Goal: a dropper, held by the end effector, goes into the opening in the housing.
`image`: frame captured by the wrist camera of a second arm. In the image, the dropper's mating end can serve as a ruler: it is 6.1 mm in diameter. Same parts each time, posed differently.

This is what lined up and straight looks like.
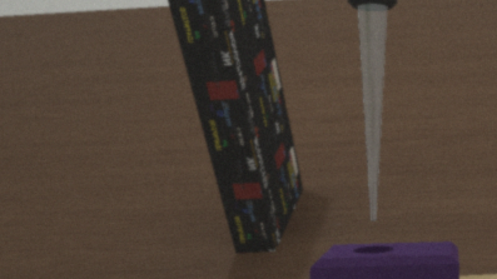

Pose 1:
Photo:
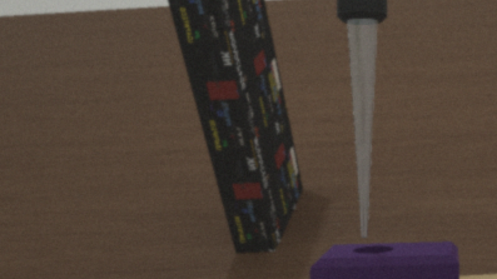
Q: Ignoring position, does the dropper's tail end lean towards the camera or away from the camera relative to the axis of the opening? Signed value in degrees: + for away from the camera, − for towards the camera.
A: 0
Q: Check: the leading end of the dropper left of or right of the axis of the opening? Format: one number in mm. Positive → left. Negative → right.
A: 1.8
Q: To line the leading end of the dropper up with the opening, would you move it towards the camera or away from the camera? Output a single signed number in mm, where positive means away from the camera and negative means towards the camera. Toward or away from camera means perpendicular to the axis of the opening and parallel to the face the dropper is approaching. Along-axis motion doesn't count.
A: 0.5
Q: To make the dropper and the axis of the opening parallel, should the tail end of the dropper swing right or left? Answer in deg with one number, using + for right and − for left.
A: 0
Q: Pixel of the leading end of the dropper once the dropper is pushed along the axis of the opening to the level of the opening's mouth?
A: (364, 250)

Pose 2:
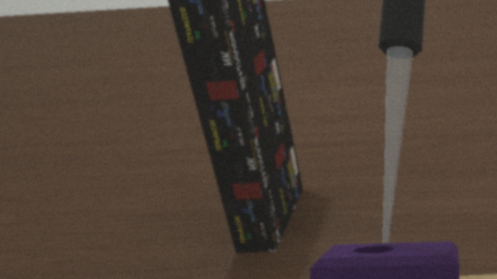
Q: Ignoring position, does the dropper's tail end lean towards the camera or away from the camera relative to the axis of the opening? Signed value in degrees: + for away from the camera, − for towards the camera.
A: 15
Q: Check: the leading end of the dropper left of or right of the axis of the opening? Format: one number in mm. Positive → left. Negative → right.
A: -2.4
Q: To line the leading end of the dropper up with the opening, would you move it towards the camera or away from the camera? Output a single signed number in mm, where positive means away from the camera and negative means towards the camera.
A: -4.7
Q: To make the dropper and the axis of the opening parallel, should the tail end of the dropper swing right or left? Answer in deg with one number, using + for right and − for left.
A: -5
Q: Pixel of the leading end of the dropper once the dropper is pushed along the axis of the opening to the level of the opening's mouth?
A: (385, 244)

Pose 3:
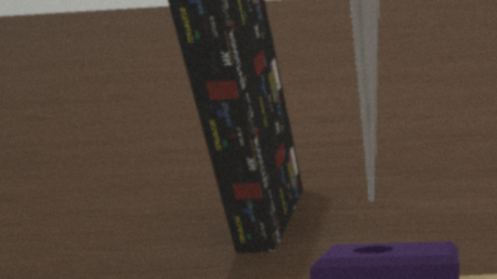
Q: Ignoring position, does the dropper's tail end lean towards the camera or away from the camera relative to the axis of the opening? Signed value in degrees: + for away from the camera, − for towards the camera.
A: 1
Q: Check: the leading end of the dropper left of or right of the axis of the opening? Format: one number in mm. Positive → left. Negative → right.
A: 0.3
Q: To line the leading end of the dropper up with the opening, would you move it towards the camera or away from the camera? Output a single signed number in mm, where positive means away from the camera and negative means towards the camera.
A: 4.6
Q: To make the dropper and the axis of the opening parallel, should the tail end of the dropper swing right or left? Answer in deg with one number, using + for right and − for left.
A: 2
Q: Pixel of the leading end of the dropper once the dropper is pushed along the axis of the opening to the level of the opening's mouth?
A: (372, 254)

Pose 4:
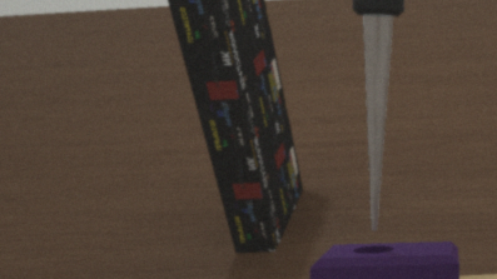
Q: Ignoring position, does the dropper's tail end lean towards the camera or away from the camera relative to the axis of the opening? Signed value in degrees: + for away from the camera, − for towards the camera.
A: -8
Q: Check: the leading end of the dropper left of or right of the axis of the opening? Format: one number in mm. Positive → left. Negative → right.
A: -0.2
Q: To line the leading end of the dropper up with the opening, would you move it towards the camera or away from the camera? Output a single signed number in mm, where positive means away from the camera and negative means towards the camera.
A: -1.8
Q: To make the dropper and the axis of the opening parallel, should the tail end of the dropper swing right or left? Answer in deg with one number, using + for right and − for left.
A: -1
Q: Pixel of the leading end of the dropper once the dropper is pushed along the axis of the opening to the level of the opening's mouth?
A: (374, 247)

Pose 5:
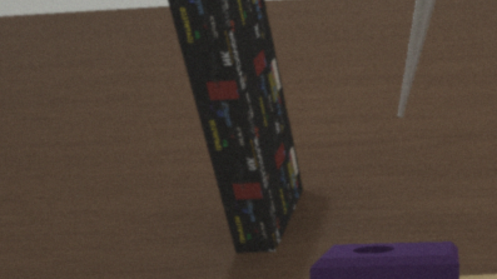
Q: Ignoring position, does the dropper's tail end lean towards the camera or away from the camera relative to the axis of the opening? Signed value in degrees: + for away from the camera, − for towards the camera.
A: -8
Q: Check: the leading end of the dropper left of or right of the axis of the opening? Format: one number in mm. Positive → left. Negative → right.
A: -5.6
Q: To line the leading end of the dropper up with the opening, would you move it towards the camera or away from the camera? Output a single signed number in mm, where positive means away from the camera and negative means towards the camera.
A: -6.1
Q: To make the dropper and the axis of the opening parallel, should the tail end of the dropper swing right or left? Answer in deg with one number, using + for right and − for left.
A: -13
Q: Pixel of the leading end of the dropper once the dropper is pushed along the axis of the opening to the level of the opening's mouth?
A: (401, 243)

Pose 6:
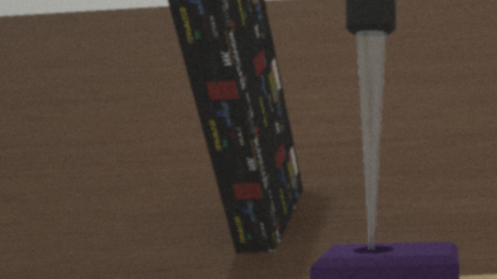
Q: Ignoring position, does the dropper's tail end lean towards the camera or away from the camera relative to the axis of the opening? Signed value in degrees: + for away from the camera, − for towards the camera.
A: 0
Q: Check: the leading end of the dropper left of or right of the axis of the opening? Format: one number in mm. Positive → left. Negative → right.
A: 0.4
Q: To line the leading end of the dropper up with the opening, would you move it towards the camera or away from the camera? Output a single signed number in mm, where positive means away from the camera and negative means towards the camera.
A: 0.4
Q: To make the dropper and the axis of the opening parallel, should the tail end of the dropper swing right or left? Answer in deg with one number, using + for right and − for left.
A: 0
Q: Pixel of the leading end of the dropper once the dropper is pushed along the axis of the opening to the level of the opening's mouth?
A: (371, 250)

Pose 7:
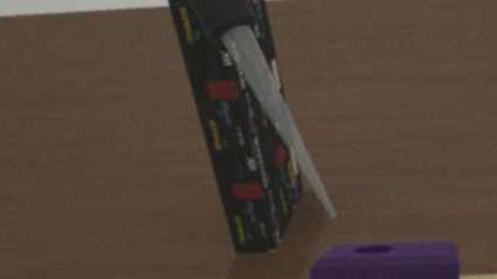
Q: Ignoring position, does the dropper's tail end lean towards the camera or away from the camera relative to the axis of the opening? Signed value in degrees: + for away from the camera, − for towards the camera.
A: 8
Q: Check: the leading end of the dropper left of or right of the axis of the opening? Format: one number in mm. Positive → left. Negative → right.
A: 7.7
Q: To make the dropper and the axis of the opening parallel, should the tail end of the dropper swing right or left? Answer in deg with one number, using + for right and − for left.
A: 28
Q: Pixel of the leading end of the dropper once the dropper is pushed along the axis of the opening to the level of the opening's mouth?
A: (334, 251)
